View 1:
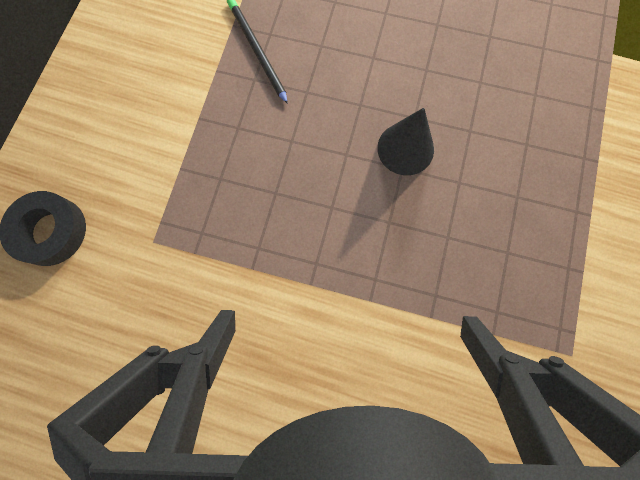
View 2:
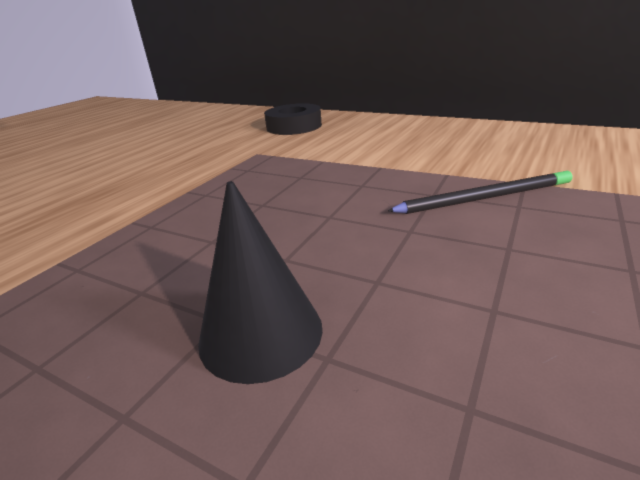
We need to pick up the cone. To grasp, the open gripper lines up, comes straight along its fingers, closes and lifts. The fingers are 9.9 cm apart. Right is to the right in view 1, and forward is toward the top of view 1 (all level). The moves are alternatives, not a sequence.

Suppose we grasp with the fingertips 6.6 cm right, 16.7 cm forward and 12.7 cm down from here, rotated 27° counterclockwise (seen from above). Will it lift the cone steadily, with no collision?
Yes

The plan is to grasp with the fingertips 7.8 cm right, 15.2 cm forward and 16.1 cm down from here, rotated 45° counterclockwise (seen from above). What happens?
It slips out as the fingers close.

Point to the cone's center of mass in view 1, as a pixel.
(409, 139)

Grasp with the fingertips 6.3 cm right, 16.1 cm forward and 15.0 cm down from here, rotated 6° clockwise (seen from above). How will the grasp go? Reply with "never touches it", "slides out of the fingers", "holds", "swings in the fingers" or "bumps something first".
holds

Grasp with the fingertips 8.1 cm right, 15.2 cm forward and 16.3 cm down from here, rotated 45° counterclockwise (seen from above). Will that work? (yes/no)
no

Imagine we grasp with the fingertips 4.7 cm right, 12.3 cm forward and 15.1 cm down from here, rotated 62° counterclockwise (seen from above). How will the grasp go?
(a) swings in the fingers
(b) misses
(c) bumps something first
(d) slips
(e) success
c

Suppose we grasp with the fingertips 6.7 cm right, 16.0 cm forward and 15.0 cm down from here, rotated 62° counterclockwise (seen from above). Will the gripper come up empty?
No.

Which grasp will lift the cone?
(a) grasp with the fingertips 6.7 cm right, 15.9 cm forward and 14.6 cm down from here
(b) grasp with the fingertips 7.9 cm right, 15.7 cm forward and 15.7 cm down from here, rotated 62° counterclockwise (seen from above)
(a)

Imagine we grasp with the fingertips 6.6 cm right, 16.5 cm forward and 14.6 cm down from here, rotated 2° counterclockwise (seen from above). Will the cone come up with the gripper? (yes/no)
yes

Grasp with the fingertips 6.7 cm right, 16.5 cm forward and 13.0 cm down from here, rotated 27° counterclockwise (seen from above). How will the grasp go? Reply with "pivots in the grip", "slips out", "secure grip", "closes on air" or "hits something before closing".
secure grip
